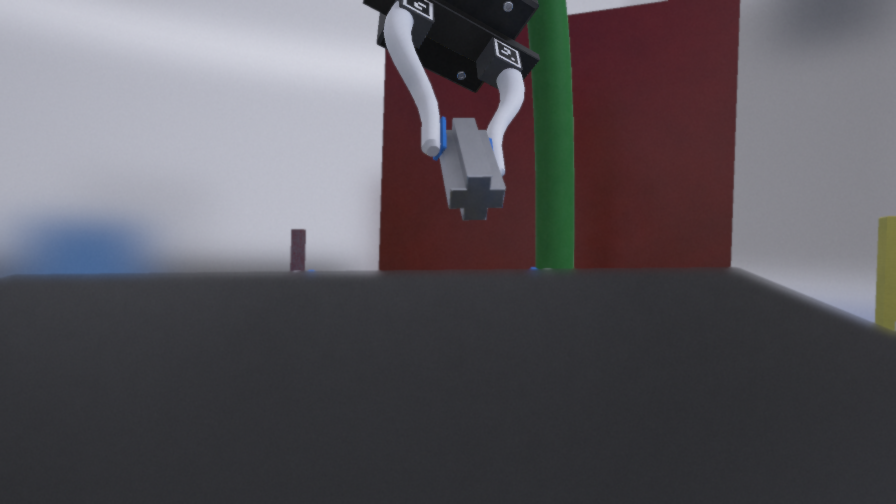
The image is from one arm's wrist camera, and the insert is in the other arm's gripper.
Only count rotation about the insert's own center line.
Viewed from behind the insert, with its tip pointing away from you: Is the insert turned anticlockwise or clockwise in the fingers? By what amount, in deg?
clockwise, 25.8 degrees
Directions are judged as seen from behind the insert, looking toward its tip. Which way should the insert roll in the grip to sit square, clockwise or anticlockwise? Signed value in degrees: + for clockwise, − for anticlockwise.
-25.8
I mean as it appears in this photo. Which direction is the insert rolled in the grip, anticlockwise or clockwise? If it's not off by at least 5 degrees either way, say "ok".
anticlockwise
